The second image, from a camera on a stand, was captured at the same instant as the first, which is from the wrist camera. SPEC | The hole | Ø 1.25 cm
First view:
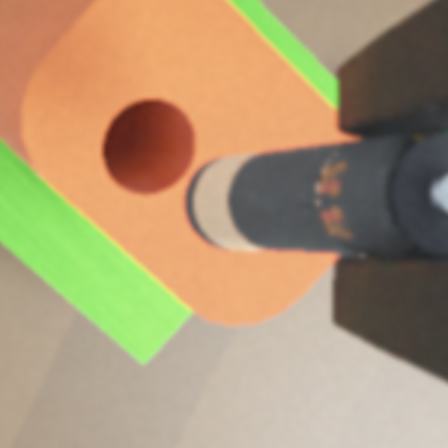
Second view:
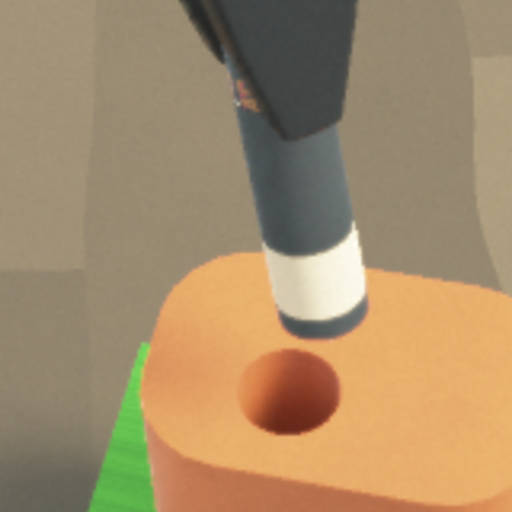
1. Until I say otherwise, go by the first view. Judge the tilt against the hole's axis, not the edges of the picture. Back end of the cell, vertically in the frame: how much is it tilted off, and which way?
15°, up
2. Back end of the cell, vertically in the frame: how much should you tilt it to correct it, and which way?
15°, down
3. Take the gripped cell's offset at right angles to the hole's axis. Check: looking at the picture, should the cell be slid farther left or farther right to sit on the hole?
Farther left
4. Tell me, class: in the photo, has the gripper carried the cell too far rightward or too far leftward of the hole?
It has carried it too far rightward.
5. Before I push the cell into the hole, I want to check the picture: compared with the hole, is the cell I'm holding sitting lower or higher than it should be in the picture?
lower
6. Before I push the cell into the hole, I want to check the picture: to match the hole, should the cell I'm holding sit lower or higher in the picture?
higher
